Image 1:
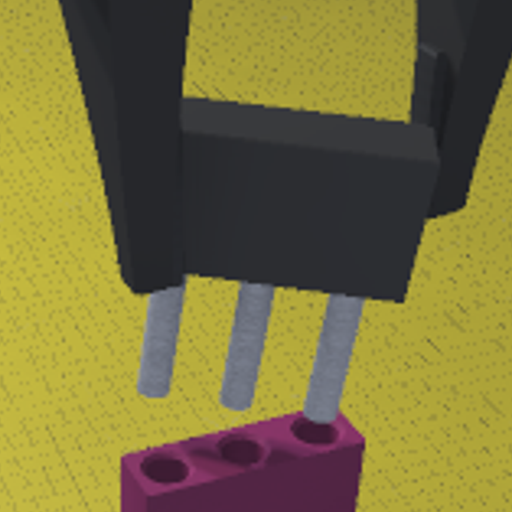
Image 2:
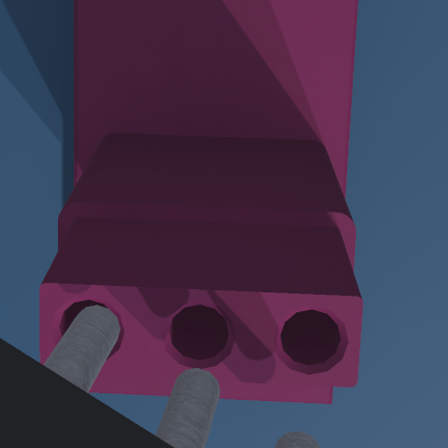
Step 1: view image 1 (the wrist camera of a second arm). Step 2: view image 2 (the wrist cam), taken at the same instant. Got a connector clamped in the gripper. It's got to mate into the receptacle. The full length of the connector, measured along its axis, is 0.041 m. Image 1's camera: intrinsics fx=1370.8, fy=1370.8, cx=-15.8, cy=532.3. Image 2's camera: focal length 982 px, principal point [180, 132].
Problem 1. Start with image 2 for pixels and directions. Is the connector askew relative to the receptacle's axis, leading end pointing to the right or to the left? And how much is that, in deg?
7° right

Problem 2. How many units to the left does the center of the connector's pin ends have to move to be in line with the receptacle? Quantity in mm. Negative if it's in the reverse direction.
0

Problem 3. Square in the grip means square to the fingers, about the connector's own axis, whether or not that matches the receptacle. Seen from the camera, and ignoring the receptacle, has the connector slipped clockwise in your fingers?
Yes

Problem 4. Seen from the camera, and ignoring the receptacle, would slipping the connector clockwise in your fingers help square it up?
No

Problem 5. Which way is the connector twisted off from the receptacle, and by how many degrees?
Clockwise, 29°

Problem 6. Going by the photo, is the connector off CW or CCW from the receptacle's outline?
It's off 29° CW.

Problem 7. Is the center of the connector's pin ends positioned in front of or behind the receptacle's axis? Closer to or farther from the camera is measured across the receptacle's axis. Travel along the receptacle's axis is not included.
behind

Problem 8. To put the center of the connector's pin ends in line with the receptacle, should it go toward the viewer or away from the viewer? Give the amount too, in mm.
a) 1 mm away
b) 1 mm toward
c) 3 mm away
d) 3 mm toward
d
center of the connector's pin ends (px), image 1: [235, 401]
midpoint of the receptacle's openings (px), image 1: [243, 448]
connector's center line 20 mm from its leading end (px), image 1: [259, 276]
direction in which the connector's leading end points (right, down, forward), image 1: [-0.05, 0.79, 0.61]
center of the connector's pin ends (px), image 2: [197, 389]
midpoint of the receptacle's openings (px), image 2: [198, 335]
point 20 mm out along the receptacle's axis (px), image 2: [190, 432]
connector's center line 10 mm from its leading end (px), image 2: [180, 440]
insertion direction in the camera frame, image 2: [0.05, -0.23, 0.97]
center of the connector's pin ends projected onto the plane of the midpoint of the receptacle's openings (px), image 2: [199, 361]
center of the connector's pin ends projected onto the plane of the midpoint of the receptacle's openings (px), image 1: [233, 437]
